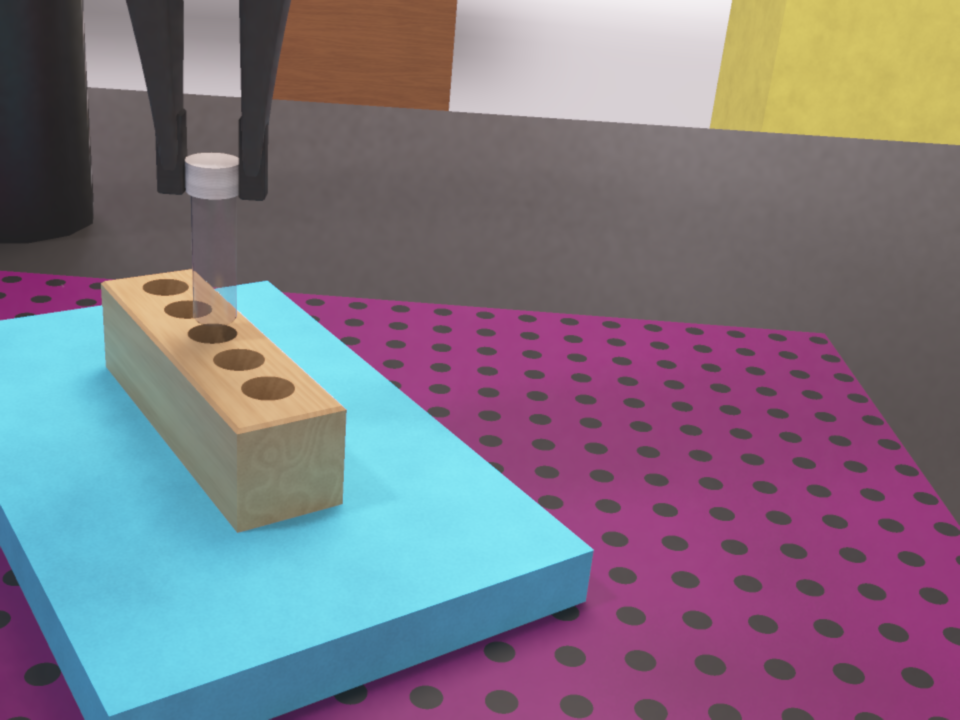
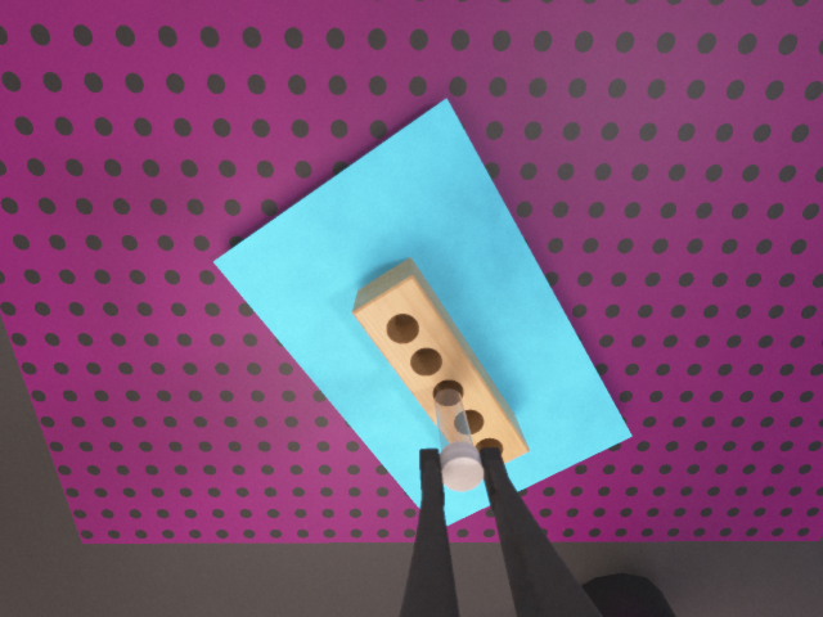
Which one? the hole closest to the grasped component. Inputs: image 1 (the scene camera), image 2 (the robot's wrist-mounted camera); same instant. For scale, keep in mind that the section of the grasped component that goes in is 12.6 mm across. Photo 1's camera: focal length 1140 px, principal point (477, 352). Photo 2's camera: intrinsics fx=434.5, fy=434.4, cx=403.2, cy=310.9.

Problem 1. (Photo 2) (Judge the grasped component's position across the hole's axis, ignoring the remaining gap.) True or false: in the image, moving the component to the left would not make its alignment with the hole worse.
False
